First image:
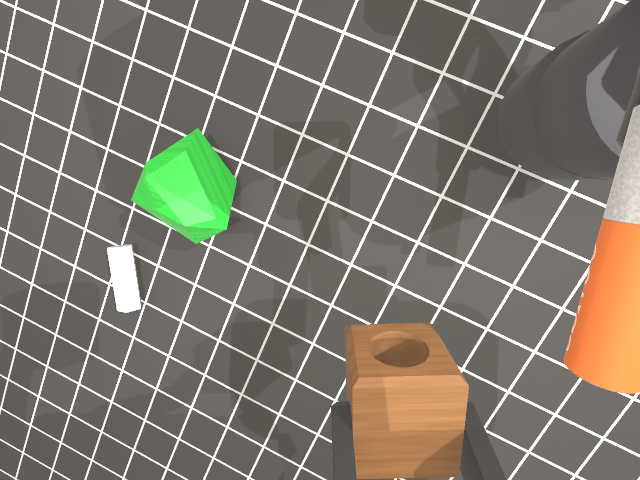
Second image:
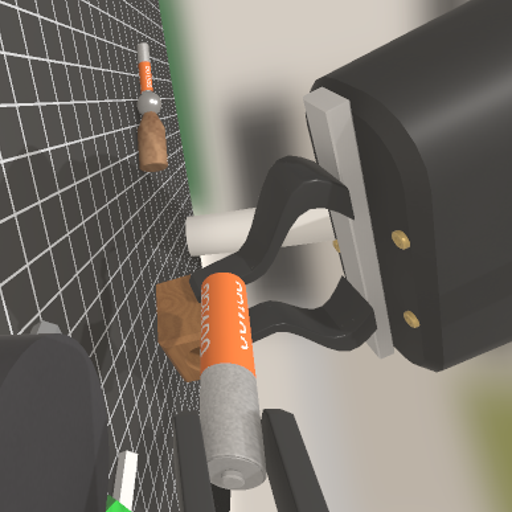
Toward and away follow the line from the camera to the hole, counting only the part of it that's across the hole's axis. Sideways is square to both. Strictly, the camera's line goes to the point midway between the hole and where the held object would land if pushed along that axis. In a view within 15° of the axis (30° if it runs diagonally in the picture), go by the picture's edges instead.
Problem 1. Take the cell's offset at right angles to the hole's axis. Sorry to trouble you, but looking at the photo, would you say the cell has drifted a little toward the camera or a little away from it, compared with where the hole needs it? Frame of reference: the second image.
toward
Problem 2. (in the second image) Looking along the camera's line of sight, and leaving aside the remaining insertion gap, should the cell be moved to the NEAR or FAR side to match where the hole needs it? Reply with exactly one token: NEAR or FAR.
FAR
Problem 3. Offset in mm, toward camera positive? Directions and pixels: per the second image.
33.8 mm
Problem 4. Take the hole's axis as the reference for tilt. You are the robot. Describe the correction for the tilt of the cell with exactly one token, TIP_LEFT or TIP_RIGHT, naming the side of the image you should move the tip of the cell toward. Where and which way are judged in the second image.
TIP_LEFT
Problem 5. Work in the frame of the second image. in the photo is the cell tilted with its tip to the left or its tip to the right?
right
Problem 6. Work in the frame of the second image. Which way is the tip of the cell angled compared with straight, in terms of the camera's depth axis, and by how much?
Away from the camera, 6.3°
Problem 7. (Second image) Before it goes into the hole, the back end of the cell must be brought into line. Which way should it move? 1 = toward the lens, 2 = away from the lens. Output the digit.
2
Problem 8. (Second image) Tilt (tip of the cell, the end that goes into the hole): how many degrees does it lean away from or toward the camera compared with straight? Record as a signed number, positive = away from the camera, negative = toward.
6.3°
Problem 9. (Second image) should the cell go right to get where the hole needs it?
no
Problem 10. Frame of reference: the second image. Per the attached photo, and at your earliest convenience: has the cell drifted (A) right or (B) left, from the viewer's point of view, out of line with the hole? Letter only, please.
A
